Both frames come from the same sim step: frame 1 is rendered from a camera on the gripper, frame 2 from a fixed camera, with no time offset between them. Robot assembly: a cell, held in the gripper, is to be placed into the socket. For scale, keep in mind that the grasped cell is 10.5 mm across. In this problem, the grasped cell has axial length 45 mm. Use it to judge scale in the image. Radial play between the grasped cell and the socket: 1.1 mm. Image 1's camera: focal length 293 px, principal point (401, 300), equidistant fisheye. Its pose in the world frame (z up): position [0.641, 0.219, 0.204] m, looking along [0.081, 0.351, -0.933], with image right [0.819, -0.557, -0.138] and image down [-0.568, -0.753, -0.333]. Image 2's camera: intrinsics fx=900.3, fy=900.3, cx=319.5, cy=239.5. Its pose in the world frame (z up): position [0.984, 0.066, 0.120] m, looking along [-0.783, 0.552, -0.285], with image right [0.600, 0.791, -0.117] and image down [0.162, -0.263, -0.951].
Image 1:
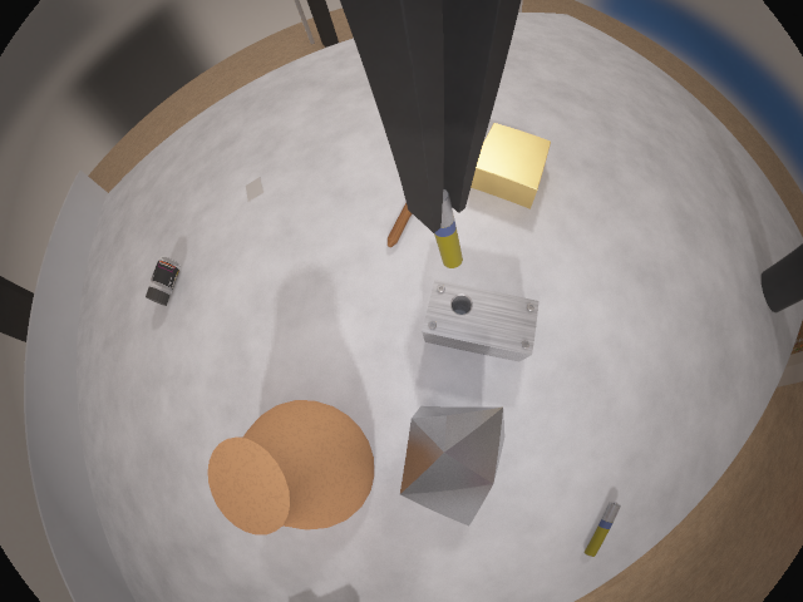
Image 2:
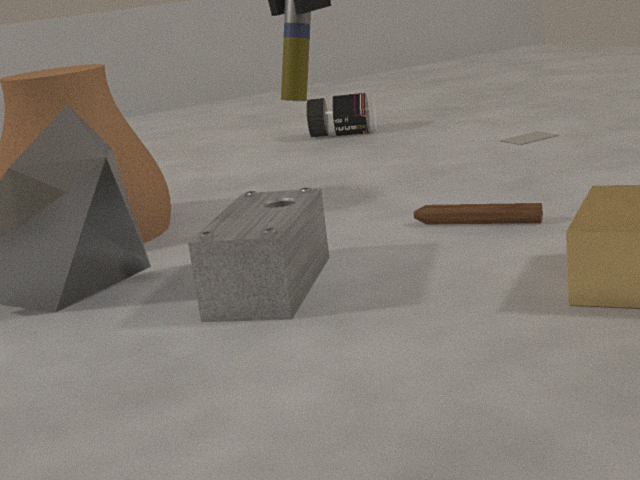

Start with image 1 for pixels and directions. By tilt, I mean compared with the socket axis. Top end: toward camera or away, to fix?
toward
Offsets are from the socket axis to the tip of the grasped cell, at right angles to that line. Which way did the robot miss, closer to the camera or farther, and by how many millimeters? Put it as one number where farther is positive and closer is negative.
+9.5 mm
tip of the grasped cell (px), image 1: (452, 260)
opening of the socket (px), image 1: (461, 304)
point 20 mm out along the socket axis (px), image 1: (463, 293)
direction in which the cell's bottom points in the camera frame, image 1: [0.29, 0.48, 0.83]
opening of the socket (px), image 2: (280, 202)
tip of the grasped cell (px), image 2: (293, 101)
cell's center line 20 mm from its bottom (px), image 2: (296, 50)
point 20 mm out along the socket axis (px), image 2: (273, 154)
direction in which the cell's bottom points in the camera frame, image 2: [-0.05, 0.99, 0.13]
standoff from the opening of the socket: 39.5 mm
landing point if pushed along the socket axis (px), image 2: (305, 196)
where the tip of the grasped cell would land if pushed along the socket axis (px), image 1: (451, 289)
